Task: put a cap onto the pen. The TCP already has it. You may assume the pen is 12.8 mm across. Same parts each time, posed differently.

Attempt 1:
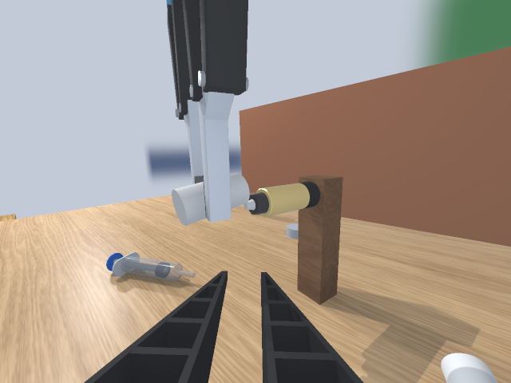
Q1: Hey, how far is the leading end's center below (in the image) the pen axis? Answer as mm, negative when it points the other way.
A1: -10.2
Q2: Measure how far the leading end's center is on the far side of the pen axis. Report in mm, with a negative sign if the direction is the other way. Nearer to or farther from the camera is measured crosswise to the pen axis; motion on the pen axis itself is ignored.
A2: -1.1
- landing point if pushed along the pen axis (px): (243, 187)
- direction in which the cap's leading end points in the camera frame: [0.79, -0.29, 0.54]

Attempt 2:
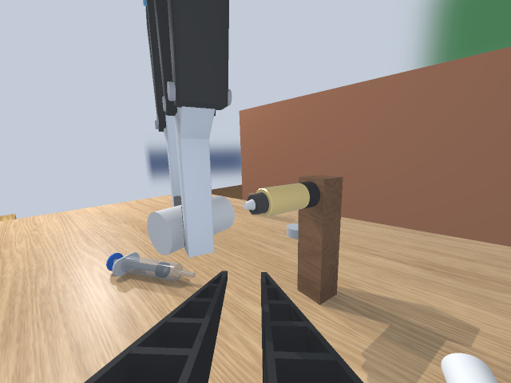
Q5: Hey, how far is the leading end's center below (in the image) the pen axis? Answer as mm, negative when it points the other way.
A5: 1.1
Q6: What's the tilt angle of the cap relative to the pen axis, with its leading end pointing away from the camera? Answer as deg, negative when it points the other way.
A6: 17
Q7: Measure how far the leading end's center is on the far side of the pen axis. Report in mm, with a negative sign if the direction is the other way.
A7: -1.7
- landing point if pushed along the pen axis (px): (247, 207)
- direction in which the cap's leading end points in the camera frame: [0.61, -0.19, 0.77]

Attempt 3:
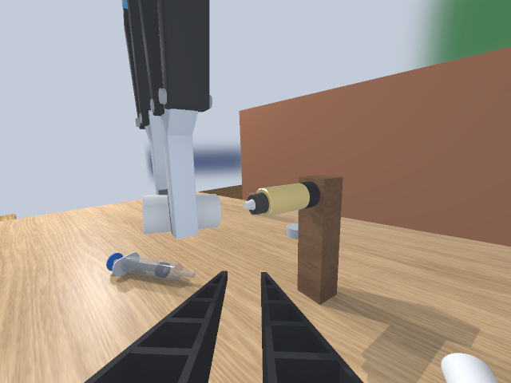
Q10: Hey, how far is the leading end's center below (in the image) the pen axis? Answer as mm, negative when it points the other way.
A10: -0.4
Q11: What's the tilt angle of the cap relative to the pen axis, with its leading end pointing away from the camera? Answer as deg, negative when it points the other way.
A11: -4
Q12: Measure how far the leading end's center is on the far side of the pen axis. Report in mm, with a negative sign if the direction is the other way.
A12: 3.7
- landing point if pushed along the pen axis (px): (242, 205)
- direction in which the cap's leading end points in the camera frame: [0.87, -0.03, 0.48]

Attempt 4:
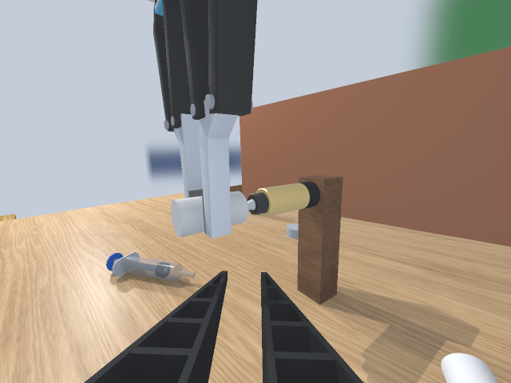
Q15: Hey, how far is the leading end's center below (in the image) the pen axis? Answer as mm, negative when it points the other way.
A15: 0.0
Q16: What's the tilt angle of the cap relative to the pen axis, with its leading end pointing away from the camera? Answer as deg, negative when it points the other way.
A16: 0
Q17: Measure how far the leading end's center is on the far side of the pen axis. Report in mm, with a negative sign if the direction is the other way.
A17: 0.0
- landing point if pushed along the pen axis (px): (245, 205)
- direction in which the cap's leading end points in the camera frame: [0.82, -0.13, 0.55]

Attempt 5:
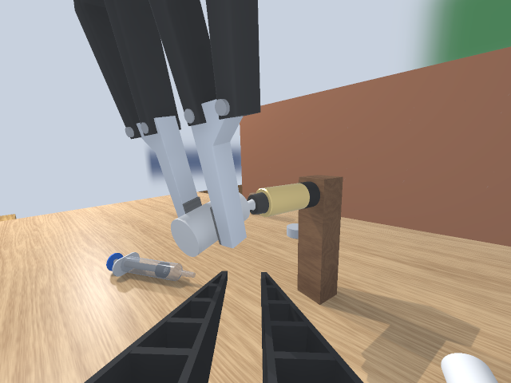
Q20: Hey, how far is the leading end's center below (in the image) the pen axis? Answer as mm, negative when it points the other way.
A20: -0.9
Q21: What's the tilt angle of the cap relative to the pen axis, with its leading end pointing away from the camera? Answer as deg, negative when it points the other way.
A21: 15
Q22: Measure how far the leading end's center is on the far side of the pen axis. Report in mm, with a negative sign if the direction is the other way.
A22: -2.8
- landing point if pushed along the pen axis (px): (247, 203)
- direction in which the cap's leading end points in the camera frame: [0.58, -0.37, 0.73]

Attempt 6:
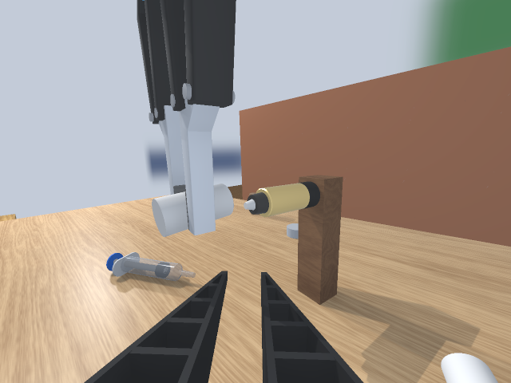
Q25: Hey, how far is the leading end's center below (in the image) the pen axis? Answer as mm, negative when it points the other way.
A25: -5.5
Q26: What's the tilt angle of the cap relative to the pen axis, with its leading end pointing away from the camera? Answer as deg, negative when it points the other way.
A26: 3
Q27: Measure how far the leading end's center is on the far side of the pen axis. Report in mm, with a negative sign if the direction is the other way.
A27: 1.7
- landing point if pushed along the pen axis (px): (242, 196)
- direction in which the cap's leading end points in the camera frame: [0.77, -0.23, 0.59]

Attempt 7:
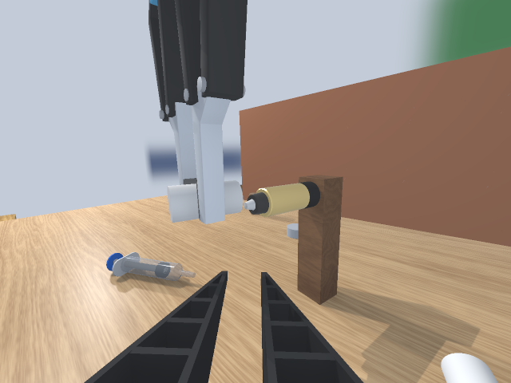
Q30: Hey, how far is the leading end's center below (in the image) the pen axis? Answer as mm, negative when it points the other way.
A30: -6.0
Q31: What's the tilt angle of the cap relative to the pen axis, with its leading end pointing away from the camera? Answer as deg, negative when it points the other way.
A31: -9
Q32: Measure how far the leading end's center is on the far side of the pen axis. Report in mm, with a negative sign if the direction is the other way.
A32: -1.0
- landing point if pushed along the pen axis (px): (244, 195)
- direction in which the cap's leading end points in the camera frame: [0.90, -0.11, 0.42]

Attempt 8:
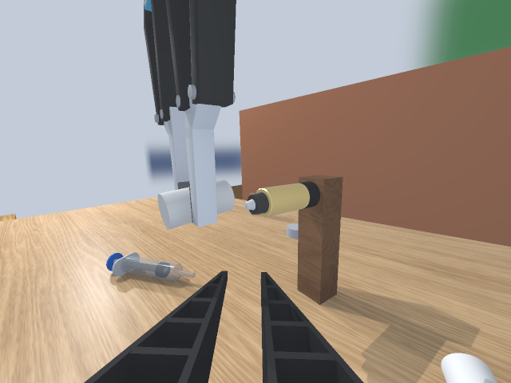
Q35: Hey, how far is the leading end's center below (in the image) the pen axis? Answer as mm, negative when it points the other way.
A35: -7.8
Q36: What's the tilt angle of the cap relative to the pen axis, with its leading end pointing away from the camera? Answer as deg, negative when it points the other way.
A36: 1
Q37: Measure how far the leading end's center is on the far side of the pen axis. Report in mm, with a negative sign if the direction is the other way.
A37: 6.1
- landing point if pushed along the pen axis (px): (238, 193)
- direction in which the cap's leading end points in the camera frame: [0.79, -0.24, 0.56]
